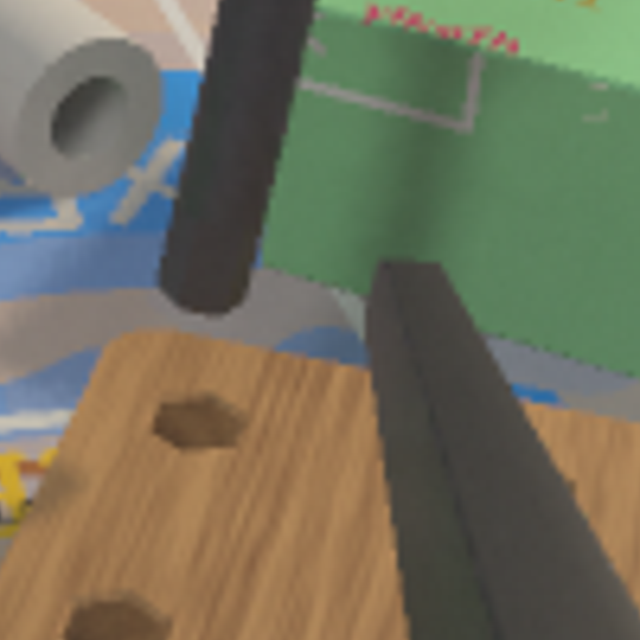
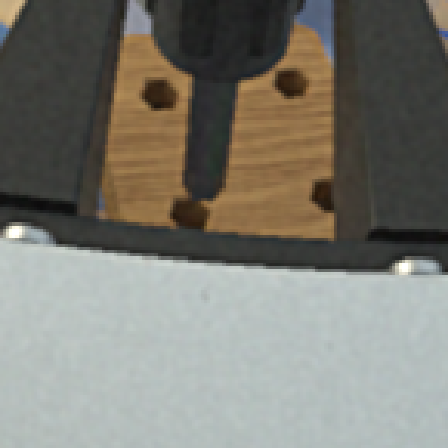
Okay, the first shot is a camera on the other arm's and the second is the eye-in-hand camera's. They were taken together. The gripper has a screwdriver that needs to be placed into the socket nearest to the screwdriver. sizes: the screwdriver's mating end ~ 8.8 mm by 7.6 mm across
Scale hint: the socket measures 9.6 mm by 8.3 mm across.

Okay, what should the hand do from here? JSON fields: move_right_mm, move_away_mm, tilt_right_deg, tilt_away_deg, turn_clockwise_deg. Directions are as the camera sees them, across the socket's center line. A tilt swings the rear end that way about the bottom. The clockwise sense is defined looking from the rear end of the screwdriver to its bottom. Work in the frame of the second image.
{"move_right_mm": -0.4, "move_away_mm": 0.7, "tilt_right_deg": 8, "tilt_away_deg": -2, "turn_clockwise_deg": -17}
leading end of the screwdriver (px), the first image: x=199, y=297
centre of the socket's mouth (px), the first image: x=195, y=420
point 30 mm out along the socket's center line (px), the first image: x=221, y=152
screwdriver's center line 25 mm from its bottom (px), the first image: x=254, y=60
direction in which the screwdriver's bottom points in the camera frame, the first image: [-0.17, 0.91, 0.37]
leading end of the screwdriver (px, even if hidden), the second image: x=203, y=187
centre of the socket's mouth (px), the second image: x=190, y=213
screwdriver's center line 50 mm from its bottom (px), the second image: x=221, y=28
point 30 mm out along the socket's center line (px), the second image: x=216, y=145
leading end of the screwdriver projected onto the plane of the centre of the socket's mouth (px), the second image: x=191, y=217
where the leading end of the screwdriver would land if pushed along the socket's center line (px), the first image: x=187, y=419
